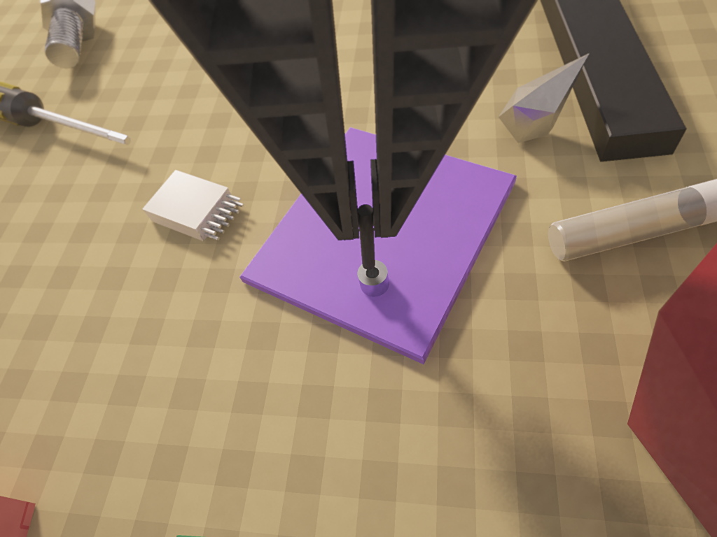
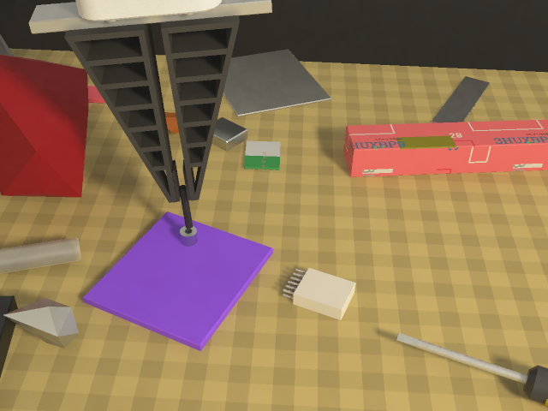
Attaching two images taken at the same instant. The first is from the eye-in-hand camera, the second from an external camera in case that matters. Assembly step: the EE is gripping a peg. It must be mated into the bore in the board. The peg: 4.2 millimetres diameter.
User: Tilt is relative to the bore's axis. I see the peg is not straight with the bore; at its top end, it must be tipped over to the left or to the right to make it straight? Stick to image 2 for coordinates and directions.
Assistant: It must be tipped to the right.
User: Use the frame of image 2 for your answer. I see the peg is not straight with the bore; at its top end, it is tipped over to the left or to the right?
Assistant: It is tipped to the left.
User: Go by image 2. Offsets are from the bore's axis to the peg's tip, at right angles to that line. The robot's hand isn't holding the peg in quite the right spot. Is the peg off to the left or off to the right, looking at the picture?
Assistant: It's off to the right.
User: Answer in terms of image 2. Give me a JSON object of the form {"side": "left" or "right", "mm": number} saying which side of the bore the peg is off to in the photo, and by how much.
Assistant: {"side": "right", "mm": 0.7}
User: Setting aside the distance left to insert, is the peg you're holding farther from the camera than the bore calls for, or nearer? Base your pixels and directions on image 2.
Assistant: Nearer
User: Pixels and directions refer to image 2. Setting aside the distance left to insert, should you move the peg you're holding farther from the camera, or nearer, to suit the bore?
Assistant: Farther
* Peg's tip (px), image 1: (368, 264)
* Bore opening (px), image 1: (372, 272)
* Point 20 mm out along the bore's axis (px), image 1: (365, 237)
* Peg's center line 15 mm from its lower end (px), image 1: (367, 237)
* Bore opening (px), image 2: (188, 231)
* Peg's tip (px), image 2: (189, 226)
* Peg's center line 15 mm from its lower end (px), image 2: (185, 205)
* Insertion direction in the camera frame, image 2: [-0.02, 0.78, 0.63]
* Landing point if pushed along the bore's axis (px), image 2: (189, 231)
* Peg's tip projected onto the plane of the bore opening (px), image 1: (370, 270)
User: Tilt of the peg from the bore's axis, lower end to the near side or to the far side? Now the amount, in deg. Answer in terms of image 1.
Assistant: 1° to the far side
